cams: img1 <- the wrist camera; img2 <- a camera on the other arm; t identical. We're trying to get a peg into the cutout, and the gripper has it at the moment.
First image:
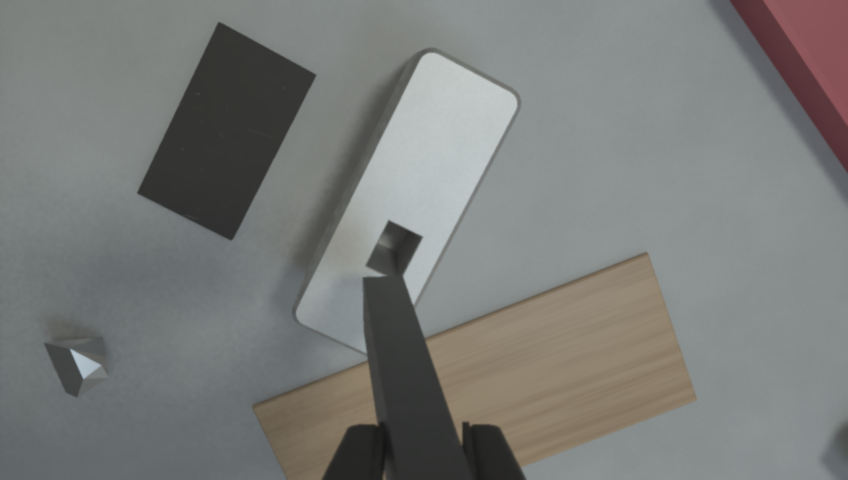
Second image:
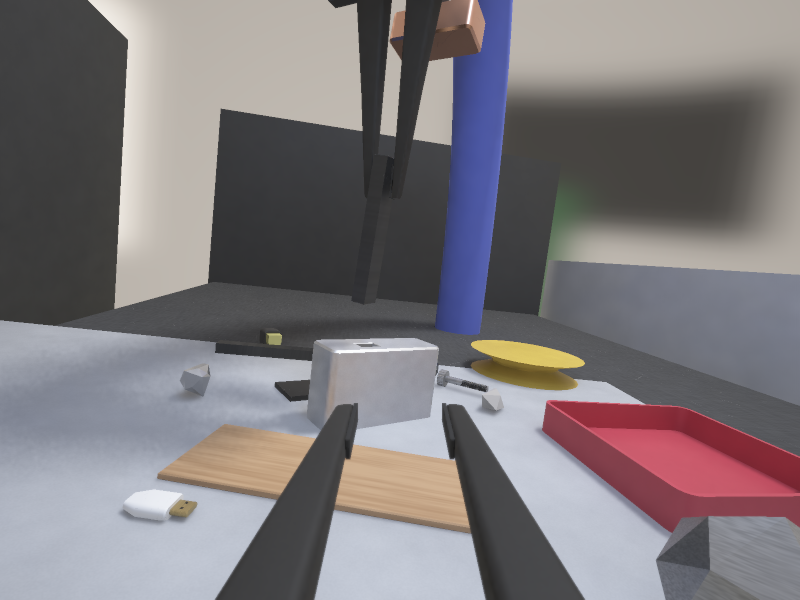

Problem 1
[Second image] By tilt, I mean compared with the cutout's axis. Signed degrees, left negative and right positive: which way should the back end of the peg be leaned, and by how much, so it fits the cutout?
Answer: -2.8°
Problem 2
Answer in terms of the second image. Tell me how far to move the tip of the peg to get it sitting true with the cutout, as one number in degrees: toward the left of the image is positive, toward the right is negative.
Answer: -2.8°
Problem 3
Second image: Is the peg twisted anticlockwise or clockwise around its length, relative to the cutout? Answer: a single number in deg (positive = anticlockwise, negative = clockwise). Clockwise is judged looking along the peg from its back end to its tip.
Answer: 27.0
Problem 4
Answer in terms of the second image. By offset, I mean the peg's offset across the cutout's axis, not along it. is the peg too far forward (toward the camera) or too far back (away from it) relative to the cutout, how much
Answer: too far forward, 3 mm
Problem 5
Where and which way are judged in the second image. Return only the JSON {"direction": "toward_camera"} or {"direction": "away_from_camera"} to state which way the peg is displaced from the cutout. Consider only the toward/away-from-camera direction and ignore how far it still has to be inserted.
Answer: {"direction": "toward_camera"}
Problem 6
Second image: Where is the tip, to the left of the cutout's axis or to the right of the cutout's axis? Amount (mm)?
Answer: left, 6 mm
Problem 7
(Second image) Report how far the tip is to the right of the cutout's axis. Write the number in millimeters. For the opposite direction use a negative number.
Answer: -6
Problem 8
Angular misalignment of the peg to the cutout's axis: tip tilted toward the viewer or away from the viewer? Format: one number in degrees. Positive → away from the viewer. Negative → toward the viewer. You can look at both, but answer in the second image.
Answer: 4.4
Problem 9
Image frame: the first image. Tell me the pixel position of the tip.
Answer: (382, 302)
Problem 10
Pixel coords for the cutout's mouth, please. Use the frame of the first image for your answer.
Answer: (394, 251)
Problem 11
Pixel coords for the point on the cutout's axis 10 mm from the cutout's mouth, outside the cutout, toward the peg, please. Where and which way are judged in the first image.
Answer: (394, 260)
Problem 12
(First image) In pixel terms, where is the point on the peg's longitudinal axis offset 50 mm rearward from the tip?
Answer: (405, 398)
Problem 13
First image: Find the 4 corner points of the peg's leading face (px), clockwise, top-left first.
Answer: (362, 276), (402, 275), (402, 328), (363, 330)
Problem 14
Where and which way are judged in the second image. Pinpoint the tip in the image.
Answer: (363, 302)
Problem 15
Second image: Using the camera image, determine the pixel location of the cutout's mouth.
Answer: (367, 344)
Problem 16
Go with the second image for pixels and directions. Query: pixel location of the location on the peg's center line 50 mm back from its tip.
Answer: (376, 222)
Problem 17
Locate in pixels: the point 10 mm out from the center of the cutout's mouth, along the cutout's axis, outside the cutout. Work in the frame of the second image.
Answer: (369, 329)
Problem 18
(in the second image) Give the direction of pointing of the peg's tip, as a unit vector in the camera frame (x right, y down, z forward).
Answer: [-0.17, 0.97, 0.17]
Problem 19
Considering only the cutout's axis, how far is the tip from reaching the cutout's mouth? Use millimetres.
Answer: 28 mm
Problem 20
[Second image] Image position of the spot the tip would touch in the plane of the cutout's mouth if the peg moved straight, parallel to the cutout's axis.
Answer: (358, 345)
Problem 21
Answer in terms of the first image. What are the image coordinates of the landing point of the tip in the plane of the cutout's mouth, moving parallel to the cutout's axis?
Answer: (383, 272)
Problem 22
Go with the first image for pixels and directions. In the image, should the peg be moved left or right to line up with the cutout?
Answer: Right
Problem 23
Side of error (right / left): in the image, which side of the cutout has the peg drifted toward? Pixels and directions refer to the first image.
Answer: Left
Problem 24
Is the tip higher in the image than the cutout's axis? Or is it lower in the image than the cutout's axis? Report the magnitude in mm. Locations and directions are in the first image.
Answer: lower, 6 mm
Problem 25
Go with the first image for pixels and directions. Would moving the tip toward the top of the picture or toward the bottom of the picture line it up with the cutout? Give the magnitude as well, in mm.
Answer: up, 6 mm
